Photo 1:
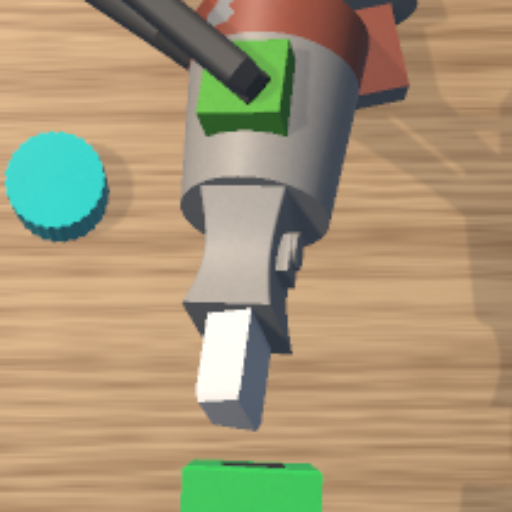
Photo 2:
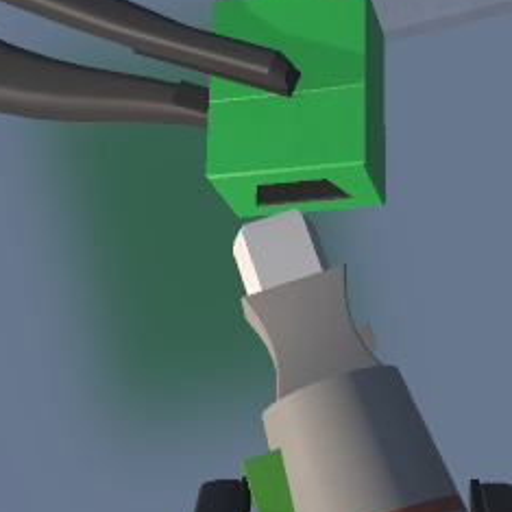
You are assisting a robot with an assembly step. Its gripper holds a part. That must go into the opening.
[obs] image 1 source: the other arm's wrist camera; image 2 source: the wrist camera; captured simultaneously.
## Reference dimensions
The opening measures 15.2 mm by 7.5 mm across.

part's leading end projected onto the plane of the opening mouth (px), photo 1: [224, 464]
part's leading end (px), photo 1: [226, 414]

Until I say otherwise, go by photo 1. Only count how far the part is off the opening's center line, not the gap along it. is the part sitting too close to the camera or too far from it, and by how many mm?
too close to the camera, 3.4 mm

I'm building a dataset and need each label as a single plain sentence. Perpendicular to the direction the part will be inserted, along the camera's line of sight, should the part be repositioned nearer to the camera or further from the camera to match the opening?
It should be repositioned further from the camera.

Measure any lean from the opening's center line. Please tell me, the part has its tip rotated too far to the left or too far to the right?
Too far to the left.

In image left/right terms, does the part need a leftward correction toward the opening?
No

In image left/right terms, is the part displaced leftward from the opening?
Yes
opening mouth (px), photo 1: [252, 464]
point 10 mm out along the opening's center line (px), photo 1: [255, 386]
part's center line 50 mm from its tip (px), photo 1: [275, 75]
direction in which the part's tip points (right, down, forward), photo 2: [-0.32, -0.90, 0.29]
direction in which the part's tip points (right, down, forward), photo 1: [-0.15, 0.93, -0.33]
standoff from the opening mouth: 6.2 mm
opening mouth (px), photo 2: [298, 192]
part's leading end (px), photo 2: [270, 222]
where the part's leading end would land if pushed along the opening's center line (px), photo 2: [270, 185]

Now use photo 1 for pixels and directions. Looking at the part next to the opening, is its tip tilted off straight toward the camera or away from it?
Its tip is tilted off toward the camera.

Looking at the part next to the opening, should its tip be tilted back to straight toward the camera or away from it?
Its tip should be tilted back away from the camera.
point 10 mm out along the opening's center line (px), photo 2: [297, 252]

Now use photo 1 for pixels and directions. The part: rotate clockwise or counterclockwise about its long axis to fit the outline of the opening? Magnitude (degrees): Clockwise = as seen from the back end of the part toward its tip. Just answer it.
counterclockwise, 13.0 degrees

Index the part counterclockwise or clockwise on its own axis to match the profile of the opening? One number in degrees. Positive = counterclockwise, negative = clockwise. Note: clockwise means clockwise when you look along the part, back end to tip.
13.0
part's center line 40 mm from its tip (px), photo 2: [357, 469]

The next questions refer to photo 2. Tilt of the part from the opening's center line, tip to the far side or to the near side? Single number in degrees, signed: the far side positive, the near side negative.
-0.1
